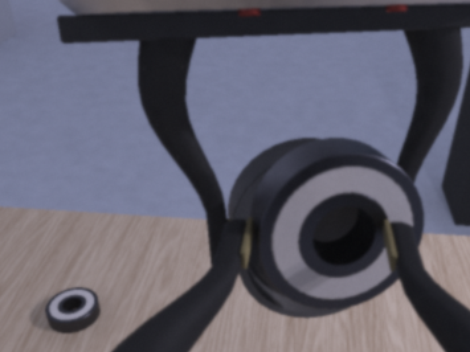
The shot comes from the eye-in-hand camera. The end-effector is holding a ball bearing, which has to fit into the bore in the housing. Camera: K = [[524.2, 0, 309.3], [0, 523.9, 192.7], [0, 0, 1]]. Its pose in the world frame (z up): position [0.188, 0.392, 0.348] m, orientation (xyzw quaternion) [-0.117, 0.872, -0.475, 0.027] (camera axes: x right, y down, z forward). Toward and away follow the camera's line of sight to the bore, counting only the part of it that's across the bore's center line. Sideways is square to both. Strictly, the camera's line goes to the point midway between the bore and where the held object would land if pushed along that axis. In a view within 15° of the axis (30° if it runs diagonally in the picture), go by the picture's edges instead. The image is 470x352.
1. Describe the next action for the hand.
Swing the ball bearing's rear end 3 degrees left and 5 degrees farther from the camera, pivoting on its leading end. Move the ball bearing 6.1 mm left and 11.9 mm farther from the camera. Then guide it straight in.

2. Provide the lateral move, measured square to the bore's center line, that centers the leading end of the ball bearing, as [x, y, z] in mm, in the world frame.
[-0.1, 1.4, -13.3]

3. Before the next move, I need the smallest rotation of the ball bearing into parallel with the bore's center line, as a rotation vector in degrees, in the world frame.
[-5, -2, -1]

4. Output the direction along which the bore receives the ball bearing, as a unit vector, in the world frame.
[0.44, -0.89, -0.10]

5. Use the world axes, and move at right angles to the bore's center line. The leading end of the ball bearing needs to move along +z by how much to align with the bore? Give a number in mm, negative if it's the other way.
-13.3
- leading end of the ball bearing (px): (329, 214)
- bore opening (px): (322, 252)
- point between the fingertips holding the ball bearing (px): (318, 225)
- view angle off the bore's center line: 38 degrees
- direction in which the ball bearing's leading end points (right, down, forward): [-0.25, -0.37, 0.89]
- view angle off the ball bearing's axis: 30 degrees
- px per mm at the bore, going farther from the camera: 2.9
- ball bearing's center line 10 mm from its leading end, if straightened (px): (340, 234)
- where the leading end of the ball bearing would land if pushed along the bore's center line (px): (327, 210)
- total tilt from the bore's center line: 6 degrees
